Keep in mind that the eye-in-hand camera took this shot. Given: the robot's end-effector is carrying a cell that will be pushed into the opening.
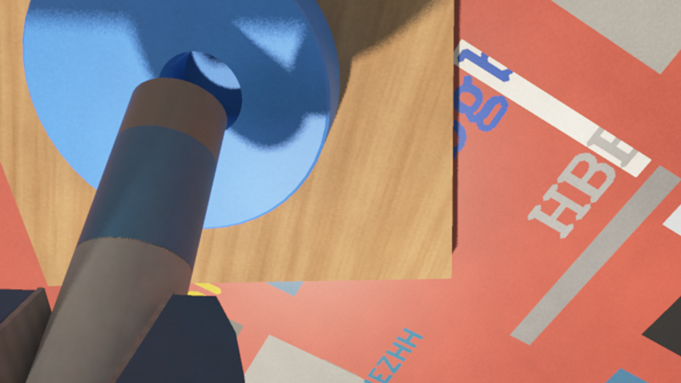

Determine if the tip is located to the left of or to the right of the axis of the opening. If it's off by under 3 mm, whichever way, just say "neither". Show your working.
Tip at (180, 110), opening at (200, 94)
Gap along the axis ≈ 14.2 mm
Pushed straight in, it lands at (204, 93)
Its miss has a component of 4.4 px right
Scale that way ≈ 4.43 px/mm
Offset = 4.4 / 4.43 = 1.0 mm
Answer: neither
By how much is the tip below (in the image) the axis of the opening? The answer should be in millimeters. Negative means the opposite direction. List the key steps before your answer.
Tip at (180, 110), opening at (200, 94)
Gap along the axis ≈ 14.2 mm
Pushed straight in, it lands at (204, 93)
Its miss has a component of 1.5 px toward the top of the picture
Scale that way ≈ 4.51 px/mm
Offset = 1.5 / 4.51 = 0.3 mm
Answer: -0.3
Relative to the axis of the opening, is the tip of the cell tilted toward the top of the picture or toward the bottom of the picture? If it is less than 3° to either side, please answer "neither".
up
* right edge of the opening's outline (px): (241, 95)
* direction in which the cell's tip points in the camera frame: [0.02, -0.84, 0.54]
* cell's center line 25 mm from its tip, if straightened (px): (121, 153)
